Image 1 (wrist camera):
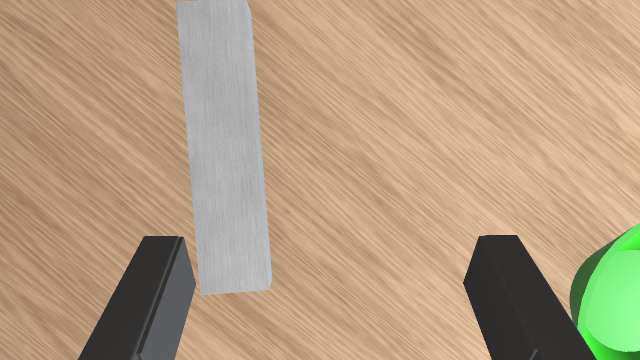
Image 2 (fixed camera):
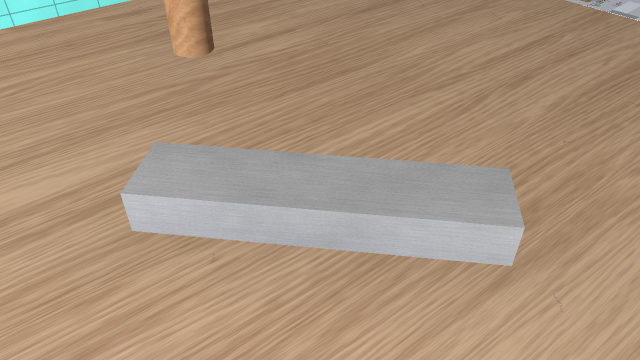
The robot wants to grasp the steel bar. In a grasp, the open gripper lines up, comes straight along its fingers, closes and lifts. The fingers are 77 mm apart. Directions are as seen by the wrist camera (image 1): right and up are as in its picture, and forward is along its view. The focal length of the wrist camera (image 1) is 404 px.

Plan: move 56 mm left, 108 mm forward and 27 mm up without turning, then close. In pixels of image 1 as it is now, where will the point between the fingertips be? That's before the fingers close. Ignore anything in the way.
(222, 171)

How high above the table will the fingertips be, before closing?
12 mm

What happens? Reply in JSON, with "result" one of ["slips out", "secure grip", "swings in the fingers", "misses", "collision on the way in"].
{"result": "secure grip"}
